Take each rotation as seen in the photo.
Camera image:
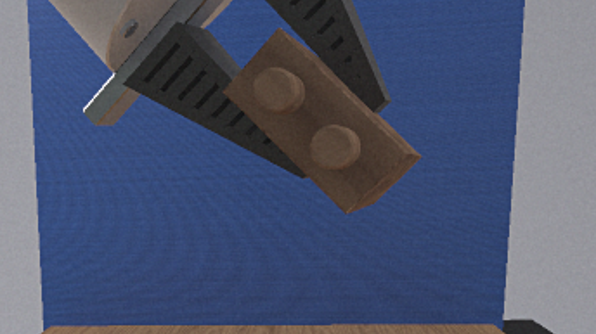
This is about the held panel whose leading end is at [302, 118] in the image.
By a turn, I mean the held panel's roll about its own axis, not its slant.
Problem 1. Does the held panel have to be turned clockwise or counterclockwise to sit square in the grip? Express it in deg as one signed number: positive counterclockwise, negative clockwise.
-3
